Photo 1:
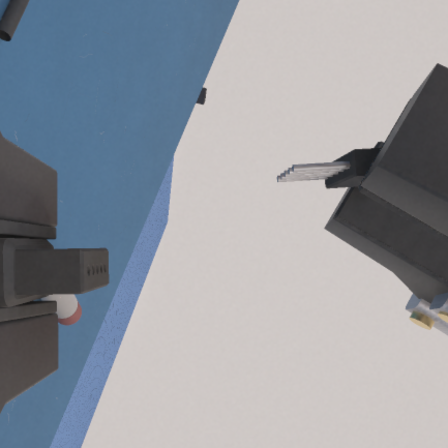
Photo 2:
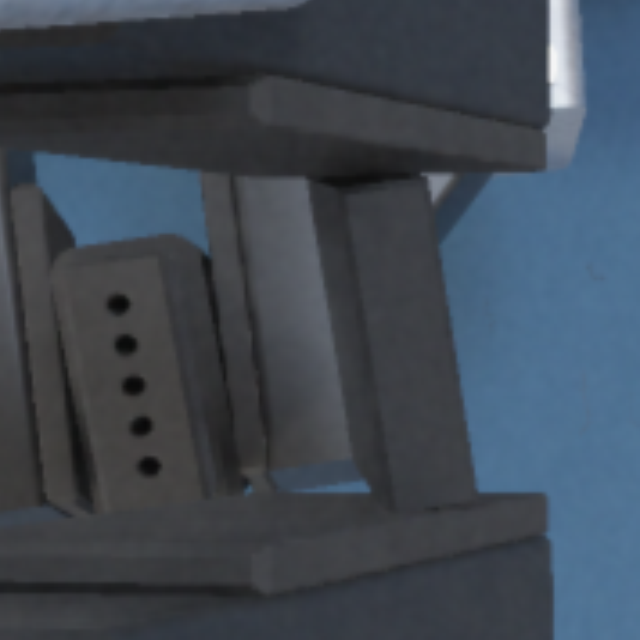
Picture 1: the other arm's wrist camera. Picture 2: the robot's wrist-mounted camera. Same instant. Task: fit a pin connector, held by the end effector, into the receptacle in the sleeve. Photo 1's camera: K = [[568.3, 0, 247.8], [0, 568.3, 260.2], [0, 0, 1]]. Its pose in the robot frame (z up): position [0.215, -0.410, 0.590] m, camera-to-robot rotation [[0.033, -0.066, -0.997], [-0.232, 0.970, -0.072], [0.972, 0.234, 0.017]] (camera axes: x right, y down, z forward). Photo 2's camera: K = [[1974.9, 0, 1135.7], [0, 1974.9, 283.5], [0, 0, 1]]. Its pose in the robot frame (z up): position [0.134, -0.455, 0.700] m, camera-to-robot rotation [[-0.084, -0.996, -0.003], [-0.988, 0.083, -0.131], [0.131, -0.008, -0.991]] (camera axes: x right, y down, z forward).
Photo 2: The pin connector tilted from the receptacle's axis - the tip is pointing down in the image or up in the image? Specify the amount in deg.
Up, 6°
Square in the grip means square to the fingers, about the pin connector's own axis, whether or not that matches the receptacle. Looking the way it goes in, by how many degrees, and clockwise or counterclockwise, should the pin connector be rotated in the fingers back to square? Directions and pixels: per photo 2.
It should be rotated 9° clockwise back to square.
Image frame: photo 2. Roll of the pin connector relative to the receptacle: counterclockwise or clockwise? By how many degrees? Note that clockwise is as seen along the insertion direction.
Clockwise, 1°
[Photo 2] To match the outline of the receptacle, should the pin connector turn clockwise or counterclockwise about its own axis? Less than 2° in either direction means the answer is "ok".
ok
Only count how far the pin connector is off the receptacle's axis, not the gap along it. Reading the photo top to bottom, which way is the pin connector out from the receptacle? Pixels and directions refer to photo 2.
Toward the top
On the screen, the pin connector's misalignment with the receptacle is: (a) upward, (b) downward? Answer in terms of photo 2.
(a) upward
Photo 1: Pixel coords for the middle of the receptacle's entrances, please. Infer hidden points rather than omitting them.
(97, 268)
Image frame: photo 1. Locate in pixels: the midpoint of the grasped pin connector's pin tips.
(284, 174)
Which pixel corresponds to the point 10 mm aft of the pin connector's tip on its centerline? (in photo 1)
(352, 169)
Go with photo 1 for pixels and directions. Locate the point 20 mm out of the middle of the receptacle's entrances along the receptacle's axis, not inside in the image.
(236, 266)
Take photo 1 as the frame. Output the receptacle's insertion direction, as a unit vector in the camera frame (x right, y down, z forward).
[-1.00, 0.02, -0.03]
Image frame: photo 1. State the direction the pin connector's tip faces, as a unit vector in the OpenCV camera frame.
[-0.99, 0.08, -0.15]
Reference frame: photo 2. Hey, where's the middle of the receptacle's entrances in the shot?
(134, 385)
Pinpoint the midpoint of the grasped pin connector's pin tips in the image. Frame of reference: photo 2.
(353, 302)
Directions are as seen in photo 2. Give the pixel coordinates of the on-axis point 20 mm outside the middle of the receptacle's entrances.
(97, 392)
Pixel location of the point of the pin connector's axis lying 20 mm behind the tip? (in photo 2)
(398, 340)
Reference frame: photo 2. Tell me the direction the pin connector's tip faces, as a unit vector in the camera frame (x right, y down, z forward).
[-0.45, -0.07, 0.89]
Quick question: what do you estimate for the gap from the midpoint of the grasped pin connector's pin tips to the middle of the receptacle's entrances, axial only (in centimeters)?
2.70 cm
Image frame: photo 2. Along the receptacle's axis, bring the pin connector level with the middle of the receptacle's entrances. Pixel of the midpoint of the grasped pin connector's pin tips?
(350, 311)
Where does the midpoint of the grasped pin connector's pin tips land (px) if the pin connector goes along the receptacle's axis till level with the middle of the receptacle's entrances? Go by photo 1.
(91, 176)
